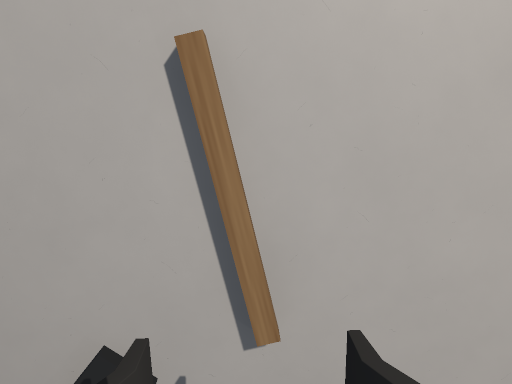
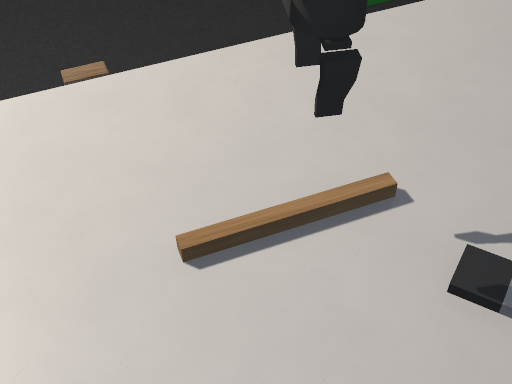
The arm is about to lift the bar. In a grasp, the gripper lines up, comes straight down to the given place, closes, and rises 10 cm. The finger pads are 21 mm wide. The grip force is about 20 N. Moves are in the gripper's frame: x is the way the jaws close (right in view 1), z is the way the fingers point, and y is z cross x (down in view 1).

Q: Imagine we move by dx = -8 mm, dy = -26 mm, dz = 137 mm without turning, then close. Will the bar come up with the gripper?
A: Yes

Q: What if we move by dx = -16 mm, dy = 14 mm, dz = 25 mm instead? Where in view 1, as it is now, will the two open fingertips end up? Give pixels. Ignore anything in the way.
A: (131, 354) and (291, 347)

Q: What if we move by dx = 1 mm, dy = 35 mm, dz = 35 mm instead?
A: (178, 379) and (324, 373)
